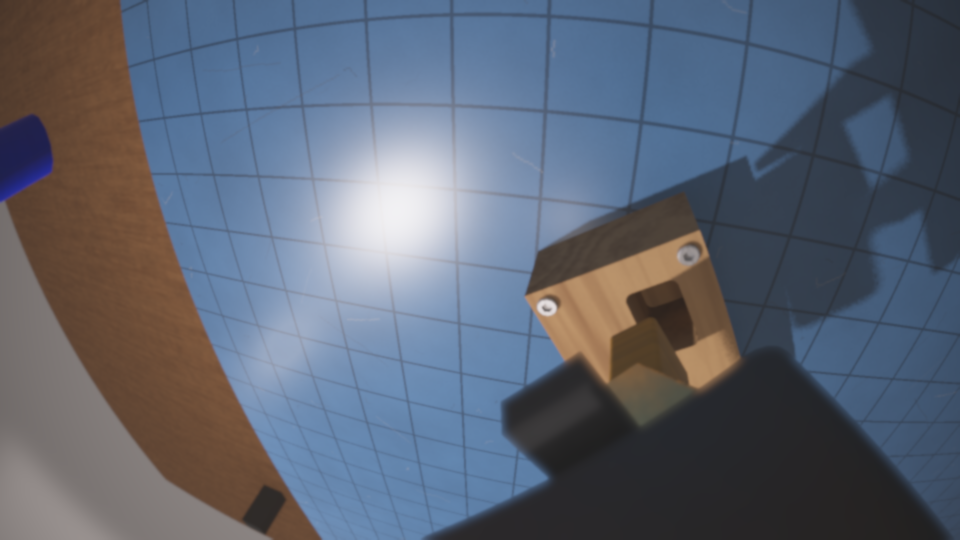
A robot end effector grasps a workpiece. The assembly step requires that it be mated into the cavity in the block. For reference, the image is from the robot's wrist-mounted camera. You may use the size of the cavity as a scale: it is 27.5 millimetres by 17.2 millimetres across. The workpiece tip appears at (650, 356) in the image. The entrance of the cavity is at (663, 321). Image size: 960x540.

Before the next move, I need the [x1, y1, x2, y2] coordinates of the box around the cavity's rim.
[622, 277, 700, 358]
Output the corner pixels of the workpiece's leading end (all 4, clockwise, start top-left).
(611, 337), (652, 316), (686, 374), (647, 391)
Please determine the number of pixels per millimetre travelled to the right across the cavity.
3.1
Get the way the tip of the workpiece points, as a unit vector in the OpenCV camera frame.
[0.26, -0.43, 0.87]
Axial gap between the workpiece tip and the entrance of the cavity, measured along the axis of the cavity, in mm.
13.0 mm
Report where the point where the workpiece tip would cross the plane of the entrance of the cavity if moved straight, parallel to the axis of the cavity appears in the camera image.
(648, 328)
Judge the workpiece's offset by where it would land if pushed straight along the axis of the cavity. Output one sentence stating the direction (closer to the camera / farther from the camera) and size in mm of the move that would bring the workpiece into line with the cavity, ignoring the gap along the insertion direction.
Move it 2.4 mm closer to the camera.
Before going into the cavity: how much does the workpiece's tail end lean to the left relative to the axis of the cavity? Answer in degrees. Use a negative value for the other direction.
-2
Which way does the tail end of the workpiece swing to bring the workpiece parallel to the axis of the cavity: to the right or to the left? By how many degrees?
left, 2°
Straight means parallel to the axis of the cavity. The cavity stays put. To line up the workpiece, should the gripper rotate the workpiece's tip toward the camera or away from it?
Rotate the tip 6° toward the camera.
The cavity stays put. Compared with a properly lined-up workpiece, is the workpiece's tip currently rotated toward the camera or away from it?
The tip is rotated 6° away from the camera.
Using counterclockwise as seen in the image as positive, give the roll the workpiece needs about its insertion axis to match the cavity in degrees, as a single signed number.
-8
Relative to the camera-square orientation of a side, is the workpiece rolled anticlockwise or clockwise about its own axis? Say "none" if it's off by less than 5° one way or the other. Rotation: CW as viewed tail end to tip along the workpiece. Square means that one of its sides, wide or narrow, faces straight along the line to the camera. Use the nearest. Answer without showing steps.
anticlockwise
